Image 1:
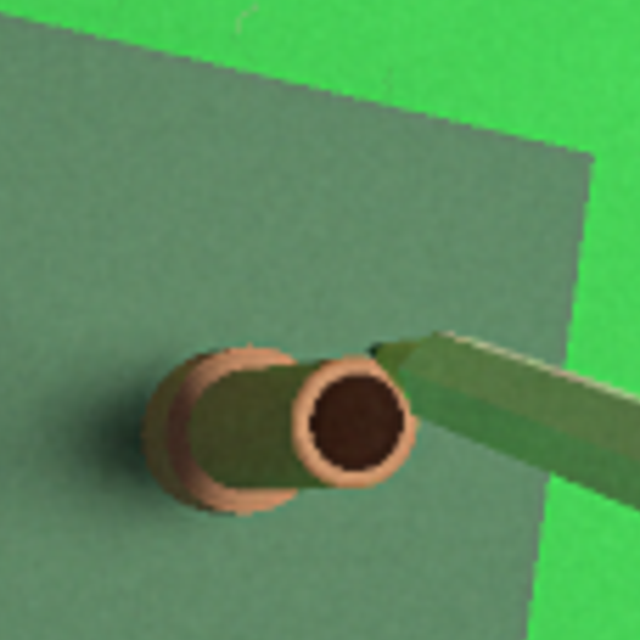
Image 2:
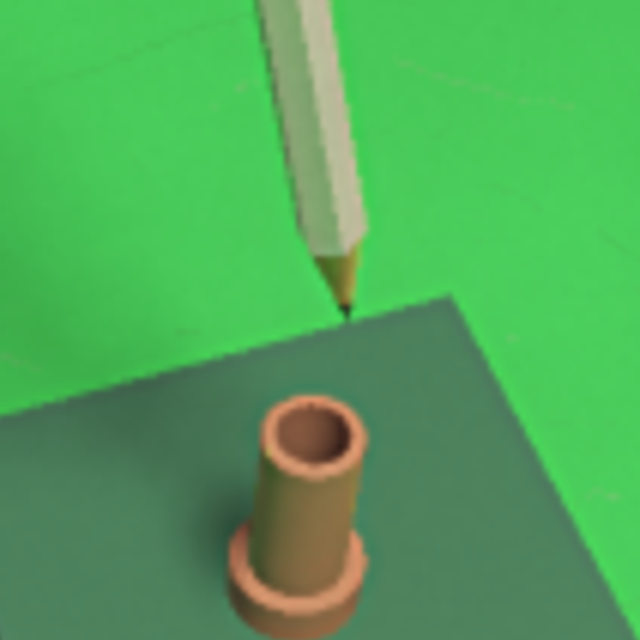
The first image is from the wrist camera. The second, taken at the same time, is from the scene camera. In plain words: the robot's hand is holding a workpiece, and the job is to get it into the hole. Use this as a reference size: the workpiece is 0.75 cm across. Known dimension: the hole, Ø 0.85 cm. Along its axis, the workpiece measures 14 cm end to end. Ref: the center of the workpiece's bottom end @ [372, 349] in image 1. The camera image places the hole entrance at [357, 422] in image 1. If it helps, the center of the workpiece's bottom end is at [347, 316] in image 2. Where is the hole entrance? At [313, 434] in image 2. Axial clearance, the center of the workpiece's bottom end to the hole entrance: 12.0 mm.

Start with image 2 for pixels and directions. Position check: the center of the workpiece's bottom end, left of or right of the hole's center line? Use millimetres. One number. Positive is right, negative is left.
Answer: +2
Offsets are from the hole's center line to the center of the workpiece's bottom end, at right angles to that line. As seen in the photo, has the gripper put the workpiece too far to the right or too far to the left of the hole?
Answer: It has put it too far to the right.
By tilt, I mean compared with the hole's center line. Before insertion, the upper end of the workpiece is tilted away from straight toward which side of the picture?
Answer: Left
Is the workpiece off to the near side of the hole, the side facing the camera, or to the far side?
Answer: far
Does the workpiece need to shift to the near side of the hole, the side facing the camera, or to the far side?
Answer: near
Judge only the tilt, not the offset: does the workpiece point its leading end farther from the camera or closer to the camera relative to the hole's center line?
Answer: Farther
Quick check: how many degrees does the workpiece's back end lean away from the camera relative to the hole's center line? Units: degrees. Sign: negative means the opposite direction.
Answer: -4
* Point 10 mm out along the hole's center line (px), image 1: [411, 418]
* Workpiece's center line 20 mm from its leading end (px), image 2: [326, 198]
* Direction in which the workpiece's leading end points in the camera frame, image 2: [0.22, 0.53, 0.82]
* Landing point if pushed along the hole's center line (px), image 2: [337, 387]
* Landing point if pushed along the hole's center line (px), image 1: [308, 356]
